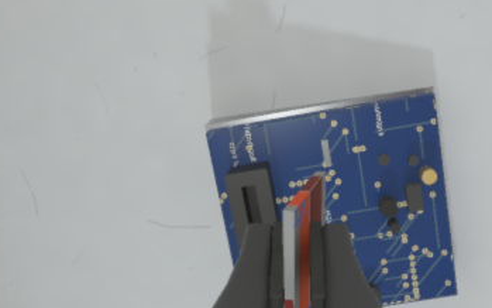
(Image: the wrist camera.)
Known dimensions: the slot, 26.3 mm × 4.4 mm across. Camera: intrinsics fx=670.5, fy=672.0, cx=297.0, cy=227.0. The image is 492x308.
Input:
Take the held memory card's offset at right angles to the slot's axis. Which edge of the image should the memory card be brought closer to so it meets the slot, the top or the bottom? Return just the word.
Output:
bottom

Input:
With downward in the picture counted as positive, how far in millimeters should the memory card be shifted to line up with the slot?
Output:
+16 mm

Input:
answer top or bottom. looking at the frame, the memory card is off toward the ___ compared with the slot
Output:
top

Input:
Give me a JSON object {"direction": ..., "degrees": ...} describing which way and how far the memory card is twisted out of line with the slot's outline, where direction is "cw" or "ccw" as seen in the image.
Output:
{"direction": "cw", "degrees": 10}

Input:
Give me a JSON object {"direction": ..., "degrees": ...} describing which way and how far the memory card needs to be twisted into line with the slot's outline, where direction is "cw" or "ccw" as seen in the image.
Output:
{"direction": "ccw", "degrees": 10}

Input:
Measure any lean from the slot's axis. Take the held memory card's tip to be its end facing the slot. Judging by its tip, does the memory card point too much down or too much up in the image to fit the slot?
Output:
up

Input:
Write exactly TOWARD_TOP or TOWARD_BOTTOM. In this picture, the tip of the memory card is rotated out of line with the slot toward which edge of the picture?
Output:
TOWARD_TOP

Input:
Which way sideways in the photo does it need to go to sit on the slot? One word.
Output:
left

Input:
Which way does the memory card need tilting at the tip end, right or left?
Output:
Left
